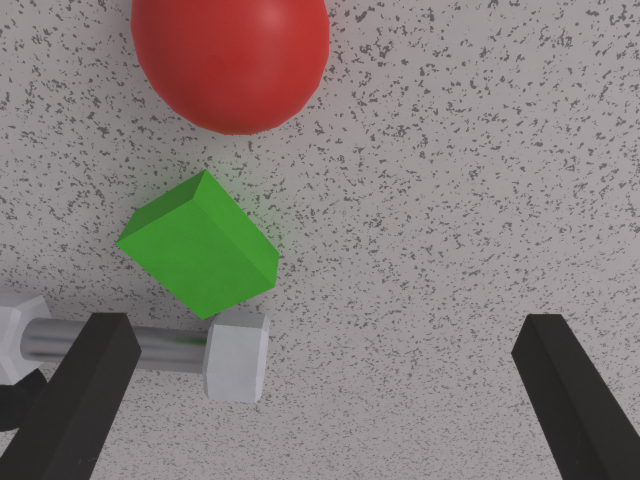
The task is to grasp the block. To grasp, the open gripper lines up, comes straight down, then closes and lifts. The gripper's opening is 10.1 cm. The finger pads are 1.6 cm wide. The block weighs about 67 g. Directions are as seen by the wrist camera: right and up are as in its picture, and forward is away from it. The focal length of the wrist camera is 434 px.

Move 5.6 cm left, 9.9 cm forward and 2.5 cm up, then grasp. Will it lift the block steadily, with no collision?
Yes.

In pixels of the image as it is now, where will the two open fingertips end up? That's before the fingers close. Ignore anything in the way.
(107, 238) and (312, 239)

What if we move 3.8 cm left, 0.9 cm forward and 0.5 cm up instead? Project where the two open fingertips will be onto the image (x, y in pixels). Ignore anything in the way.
(15, 309) and (370, 310)

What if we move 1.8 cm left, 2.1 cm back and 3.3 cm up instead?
(10, 203) and (482, 203)

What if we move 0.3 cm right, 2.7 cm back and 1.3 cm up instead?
(91, 296) and (592, 298)

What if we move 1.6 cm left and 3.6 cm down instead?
(72, 470) and (456, 473)

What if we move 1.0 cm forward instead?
(149, 325) and (502, 327)

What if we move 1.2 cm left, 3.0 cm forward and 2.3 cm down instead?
(134, 383) and (439, 385)
